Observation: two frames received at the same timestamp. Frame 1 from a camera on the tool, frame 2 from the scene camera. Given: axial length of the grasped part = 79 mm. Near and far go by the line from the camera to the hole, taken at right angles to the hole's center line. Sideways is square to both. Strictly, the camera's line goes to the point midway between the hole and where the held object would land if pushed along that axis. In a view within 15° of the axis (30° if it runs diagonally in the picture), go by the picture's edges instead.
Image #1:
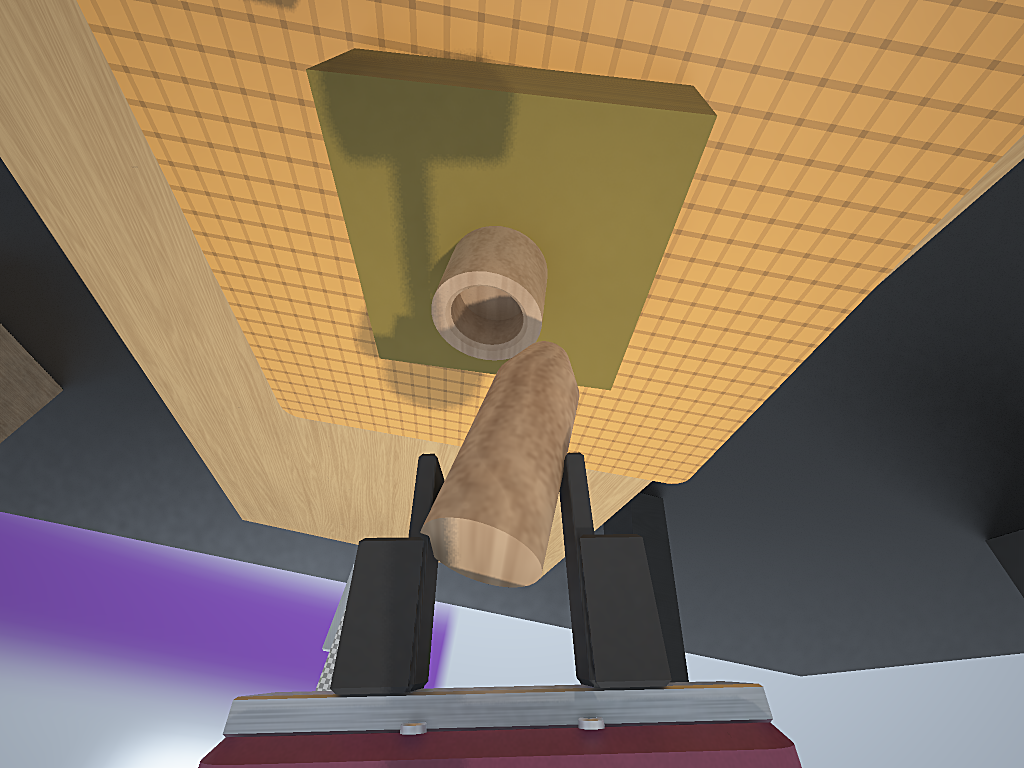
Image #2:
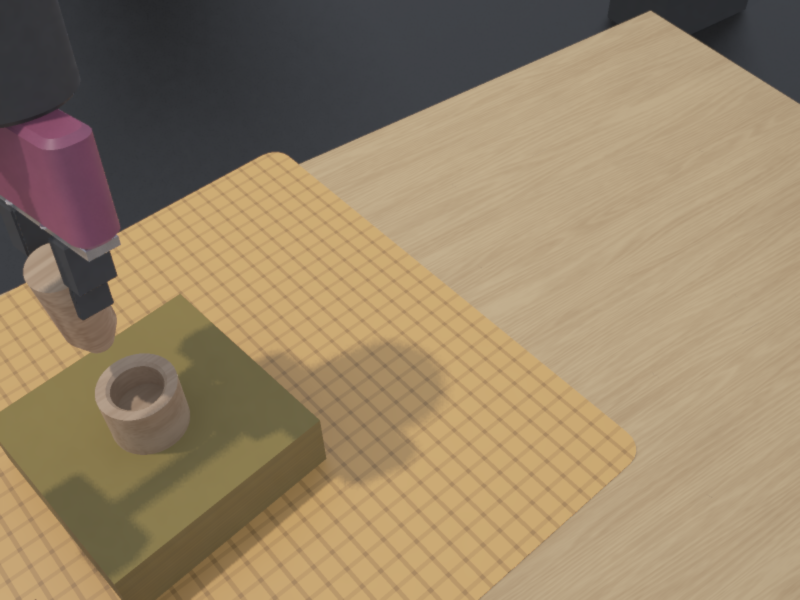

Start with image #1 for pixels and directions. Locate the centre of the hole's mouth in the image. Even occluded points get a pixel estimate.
[486, 320]
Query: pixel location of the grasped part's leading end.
[546, 360]
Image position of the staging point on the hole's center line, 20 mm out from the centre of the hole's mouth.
[477, 352]
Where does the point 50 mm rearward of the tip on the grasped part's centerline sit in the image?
[512, 460]
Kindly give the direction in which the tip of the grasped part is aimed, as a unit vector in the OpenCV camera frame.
[0.27, -0.62, 0.74]
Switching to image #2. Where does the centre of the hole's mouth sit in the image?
[136, 385]
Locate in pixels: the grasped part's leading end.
[98, 339]
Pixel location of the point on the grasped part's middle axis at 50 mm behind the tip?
[72, 296]
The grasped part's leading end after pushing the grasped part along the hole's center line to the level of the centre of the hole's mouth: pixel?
[108, 361]
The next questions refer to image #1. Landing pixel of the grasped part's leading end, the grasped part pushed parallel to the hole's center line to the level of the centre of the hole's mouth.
[549, 325]
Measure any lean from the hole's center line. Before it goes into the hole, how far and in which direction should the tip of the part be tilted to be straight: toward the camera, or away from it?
5.8° toward the camera
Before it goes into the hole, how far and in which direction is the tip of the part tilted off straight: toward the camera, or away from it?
5.8° away from the camera
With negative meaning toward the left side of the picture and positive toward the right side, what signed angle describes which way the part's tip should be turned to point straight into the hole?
-9.2°
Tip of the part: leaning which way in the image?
Right
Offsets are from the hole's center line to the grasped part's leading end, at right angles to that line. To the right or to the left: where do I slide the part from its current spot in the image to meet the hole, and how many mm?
To the left, 27.0 mm
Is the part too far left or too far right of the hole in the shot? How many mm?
Right, 27.0 mm
